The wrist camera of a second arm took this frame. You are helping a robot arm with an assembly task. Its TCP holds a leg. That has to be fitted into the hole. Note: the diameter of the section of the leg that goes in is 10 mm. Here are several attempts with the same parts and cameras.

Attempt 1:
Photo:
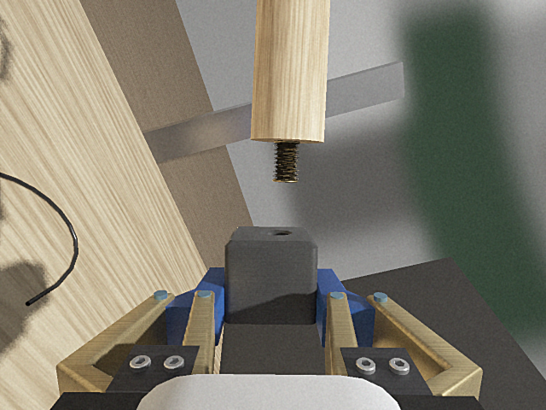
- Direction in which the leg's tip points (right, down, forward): [-0.04, 0.99, 0.13]

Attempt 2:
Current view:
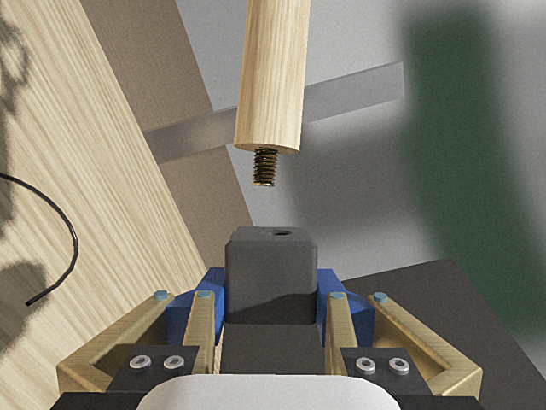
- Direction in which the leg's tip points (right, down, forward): [-0.09, 1.00, 0.01]

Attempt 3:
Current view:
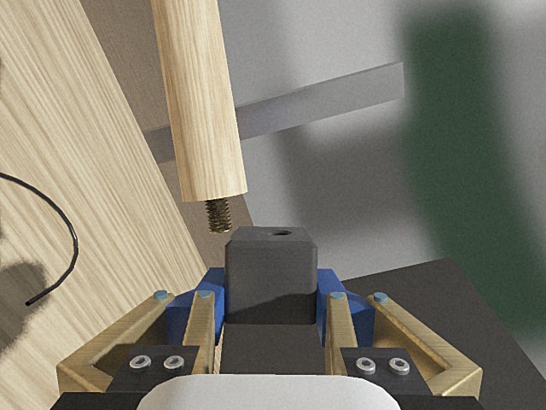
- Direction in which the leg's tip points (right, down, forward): [0.14, 0.98, 0.14]

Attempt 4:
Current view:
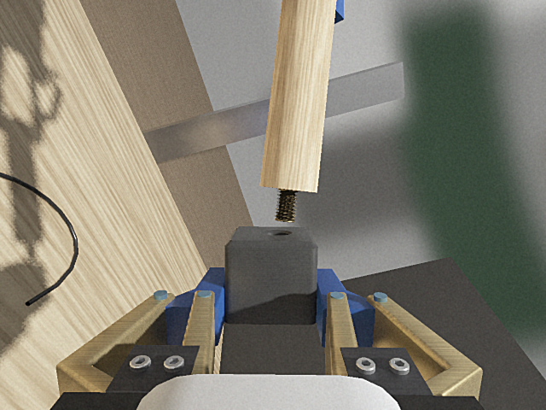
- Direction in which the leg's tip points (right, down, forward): [-0.11, 0.99, 0.05]

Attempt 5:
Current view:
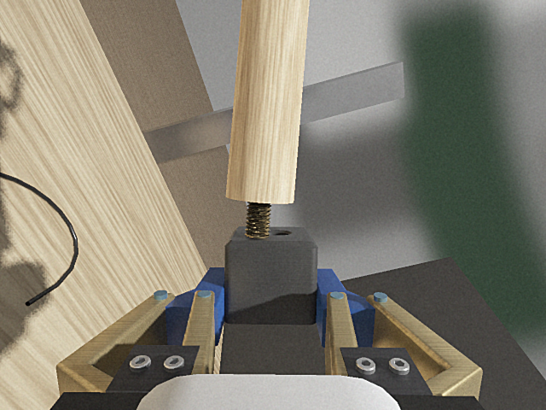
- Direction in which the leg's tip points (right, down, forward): [-0.08, 0.99, 0.11]

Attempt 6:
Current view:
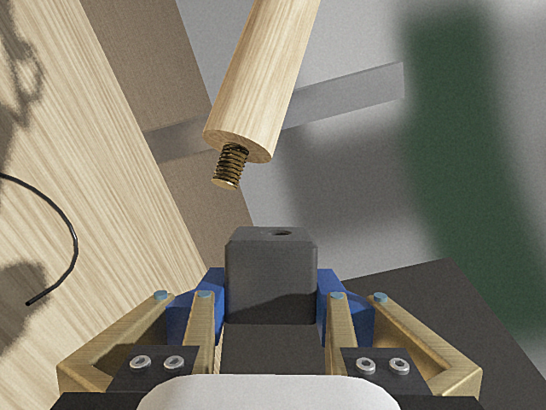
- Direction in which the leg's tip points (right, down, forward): [-0.29, 0.93, -0.20]

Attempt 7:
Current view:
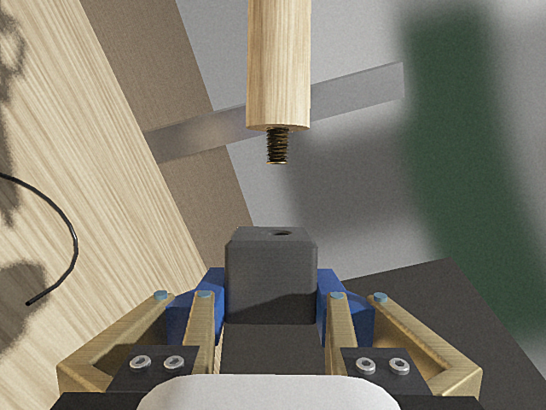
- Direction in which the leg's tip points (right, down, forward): [-0.01, 1.00, 0.10]

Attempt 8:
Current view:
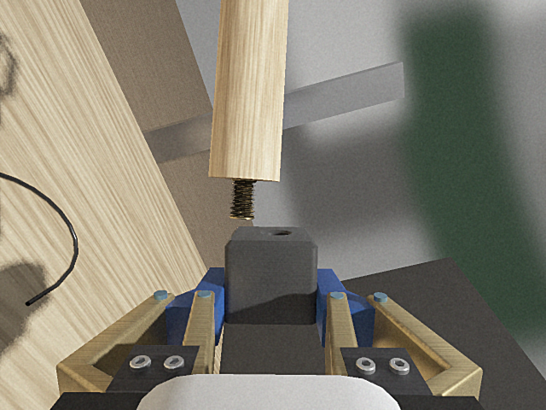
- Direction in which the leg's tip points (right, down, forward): [-0.06, 1.00, 0.04]
